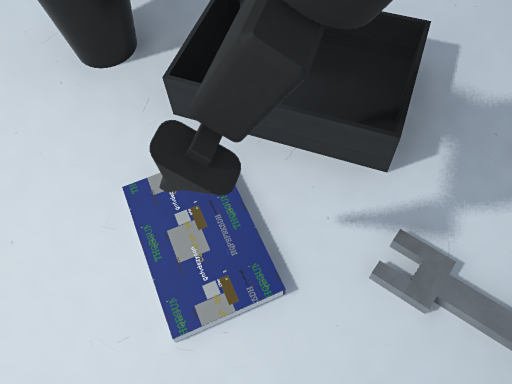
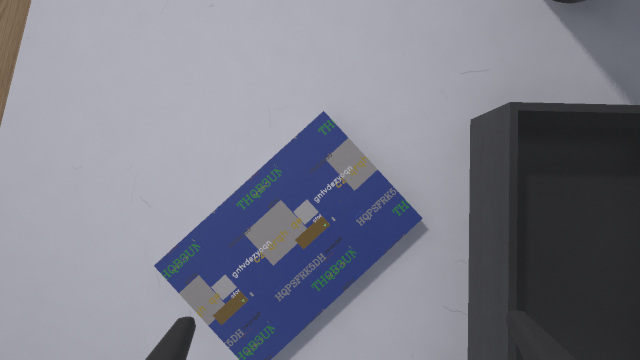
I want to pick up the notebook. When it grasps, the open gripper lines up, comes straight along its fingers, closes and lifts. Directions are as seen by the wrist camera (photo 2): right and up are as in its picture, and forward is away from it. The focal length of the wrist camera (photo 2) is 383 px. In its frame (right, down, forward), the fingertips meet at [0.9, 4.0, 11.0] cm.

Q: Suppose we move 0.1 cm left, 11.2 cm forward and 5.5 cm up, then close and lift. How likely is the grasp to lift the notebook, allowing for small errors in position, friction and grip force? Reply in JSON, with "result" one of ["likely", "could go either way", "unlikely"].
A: {"result": "unlikely"}

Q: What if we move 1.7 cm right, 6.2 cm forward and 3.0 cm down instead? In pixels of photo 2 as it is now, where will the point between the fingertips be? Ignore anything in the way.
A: [377, 335]

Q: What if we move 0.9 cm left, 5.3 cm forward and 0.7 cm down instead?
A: [321, 289]

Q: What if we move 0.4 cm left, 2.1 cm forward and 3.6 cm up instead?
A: [334, 191]

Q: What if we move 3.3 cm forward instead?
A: [344, 287]

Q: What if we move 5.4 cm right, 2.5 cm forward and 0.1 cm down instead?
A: [499, 296]
